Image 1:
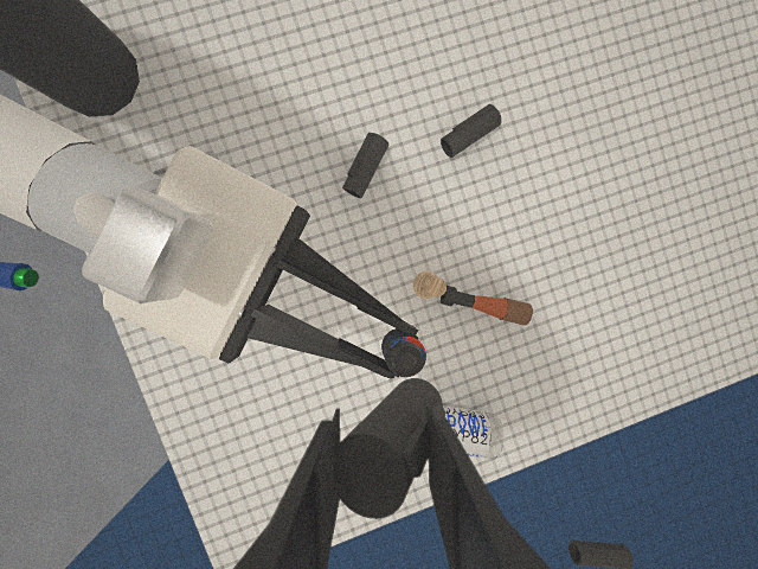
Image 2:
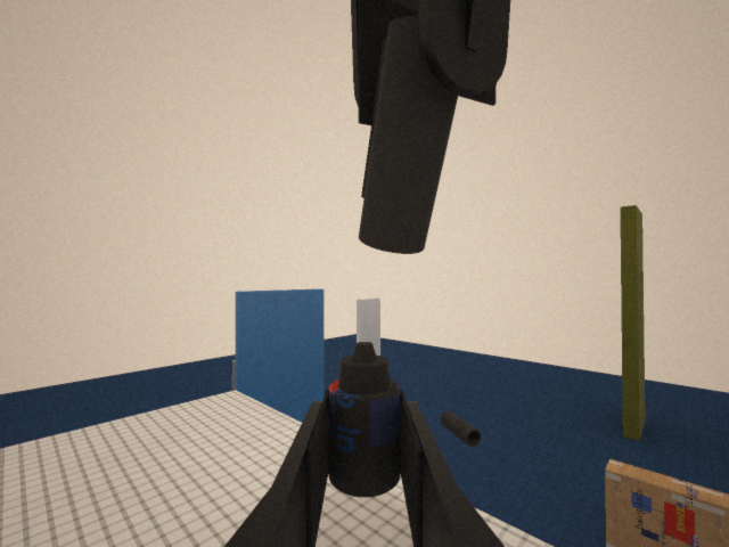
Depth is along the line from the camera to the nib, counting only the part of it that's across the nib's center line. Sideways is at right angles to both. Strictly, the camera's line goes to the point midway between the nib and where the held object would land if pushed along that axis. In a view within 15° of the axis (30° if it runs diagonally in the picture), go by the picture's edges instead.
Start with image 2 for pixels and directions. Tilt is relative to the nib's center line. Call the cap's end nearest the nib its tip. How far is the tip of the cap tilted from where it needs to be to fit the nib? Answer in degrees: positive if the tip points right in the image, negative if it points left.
-9.2°
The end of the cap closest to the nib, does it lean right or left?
It leans left.
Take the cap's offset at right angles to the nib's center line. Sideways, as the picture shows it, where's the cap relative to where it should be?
Too far right
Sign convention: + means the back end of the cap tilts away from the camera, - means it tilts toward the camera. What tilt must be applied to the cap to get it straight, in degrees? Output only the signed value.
+20.8
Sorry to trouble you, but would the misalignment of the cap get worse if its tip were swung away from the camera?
Yes
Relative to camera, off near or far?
Far
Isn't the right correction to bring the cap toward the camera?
Yes
